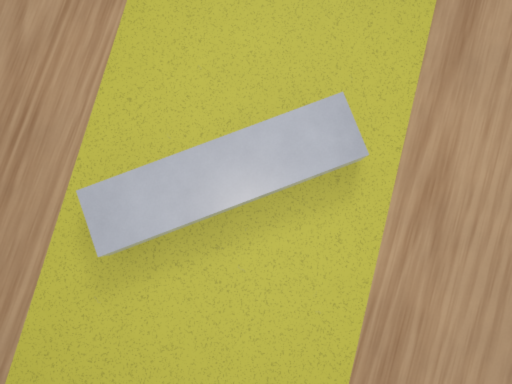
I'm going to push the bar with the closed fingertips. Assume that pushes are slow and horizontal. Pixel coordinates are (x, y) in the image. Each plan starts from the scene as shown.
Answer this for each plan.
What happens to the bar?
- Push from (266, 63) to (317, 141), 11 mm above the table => It slides, and turns clockwise by about 20° (seen from above).
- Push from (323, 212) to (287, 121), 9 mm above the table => It slides, and turns counterclockwise by about 30° (seen from above).
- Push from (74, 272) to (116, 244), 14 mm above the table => It slides along with almost no turn.
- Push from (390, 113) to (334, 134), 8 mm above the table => It slides along with almost no turn.
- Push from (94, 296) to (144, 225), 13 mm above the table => It slides, and turns clockwise by about 10° (seen from above).
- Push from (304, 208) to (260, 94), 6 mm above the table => It slides, and turns counterclockwise by about 45° (seen from above).
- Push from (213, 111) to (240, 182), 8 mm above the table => It slides, and turns clockwise by about 25° (seen from above).
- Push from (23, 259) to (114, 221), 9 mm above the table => It slides along with almost no turn.
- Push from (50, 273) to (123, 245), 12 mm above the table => It slides along with almost no turn.
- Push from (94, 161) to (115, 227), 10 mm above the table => It slides, and turns counterclockwise by about 20° (seen from above).
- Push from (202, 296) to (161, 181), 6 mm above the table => It slides, and turns clockwise by about 25° (seen from above).
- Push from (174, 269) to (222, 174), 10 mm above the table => It slides, and turns clockwise by about 20° (seen from above).
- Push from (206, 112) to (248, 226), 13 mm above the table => It slides, and turns clockwise by about 30° (seen from above).
